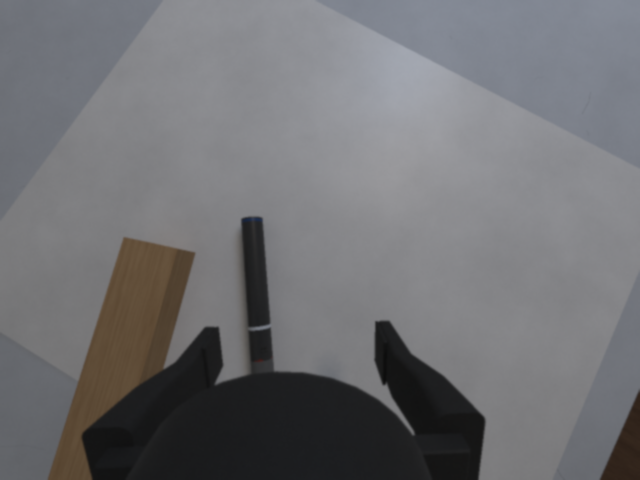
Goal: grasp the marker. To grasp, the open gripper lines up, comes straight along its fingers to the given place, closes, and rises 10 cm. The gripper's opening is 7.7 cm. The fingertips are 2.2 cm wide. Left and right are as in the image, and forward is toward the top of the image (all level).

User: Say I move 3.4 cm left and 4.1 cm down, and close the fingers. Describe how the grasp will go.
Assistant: The fingers miss it, and close on air.

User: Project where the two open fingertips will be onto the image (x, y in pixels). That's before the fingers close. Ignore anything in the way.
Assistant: (189, 330) and (309, 326)

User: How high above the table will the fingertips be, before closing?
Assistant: 2.7 cm

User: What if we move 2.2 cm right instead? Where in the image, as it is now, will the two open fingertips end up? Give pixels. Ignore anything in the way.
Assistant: (264, 346) and (417, 340)

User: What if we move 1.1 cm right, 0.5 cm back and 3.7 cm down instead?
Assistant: (258, 339) and (380, 335)

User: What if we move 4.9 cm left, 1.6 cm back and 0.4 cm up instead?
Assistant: (114, 383) and (276, 376)

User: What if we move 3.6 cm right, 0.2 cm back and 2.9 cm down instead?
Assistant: (296, 337) and (423, 332)

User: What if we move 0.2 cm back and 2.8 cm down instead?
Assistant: (236, 338) and (365, 333)

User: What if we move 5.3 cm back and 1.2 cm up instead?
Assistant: (207, 479) and (382, 472)

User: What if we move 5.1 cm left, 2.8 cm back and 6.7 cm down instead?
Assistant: (180, 363) and (286, 360)
